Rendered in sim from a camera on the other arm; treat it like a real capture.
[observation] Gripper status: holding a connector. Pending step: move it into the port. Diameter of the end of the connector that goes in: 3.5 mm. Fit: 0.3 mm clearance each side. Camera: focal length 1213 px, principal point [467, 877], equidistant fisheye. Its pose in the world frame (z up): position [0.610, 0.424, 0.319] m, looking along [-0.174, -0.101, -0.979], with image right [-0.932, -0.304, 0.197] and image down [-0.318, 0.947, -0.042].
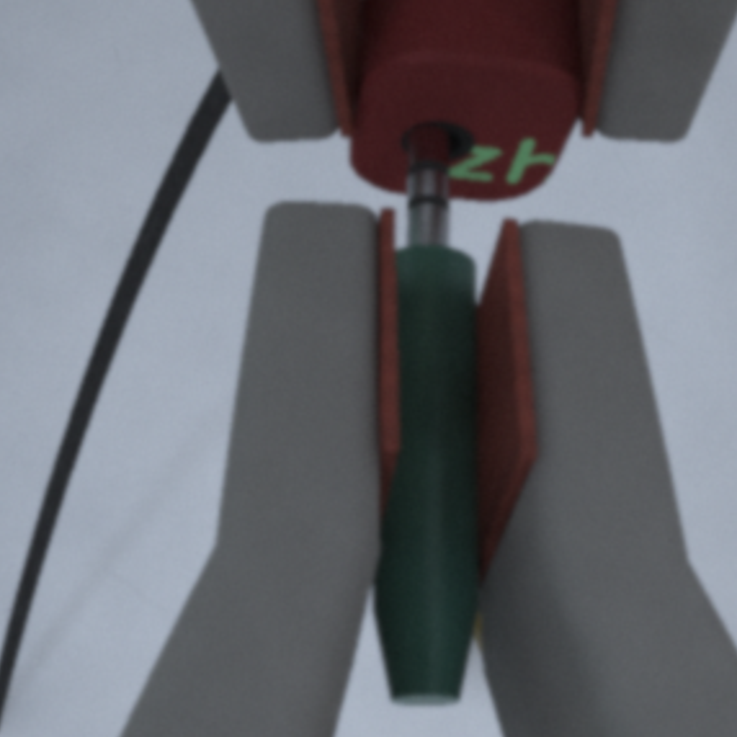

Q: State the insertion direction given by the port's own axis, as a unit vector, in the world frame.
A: [0.32, -0.95, 0.03]
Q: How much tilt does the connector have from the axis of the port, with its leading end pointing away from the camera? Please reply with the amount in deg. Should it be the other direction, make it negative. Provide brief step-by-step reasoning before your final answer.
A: If it were straight, the connector would be seen about 54° from end-on
It's seen about 54° from end-on
Its back end leans 54 - 54 = 0°
So: 0
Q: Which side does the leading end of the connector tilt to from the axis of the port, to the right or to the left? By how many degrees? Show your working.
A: Leading end at [428, 132]
50 mm back along its center line: [425, 699]
If it were straight, that would be at [424, 699]
The difference has a component of 0.4 px to the right
At about 13.51 px/mm, that's 0.4 / 13.51 = 0.0 mm
Its back end leans asin(0.0 / 50) = 0° that way
So: 0°
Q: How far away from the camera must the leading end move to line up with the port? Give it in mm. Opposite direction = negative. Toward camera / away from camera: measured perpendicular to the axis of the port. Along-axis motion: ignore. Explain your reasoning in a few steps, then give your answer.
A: Leading end at [428, 132], port at [437, 142]
Gap along the axis ≈ 0.2 mm
Pushed straight in, it lands at [428, 131]
Its miss has a component of 10.4 px nearer to the camera
Scale that way ≈ 6.41 px/mm
Offset = 10.4 / 6.41 = 1.6 mm
So: 1.6
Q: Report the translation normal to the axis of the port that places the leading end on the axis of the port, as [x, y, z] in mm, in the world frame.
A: [-1.0, -0.4, -1.5]
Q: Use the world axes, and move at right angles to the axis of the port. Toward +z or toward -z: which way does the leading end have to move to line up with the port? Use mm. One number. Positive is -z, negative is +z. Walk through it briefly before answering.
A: Move to the right ≈ 0.8 mm, along [-0.94, -0.31, 0.17]
Move further from the camera ≈ 1.6 mm, along [-0.15, -0.08, -0.99]
z: 0.8 × 0.17 + 1.6 × -0.99 = -1.4 mm
So: 1.4
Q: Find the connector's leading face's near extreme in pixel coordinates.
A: [428, 125]
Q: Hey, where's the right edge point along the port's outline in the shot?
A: [461, 142]
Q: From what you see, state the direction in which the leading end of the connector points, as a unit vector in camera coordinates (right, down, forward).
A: [0.00, -1.00, 0.01]
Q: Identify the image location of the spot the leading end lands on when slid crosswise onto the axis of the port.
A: [437, 143]
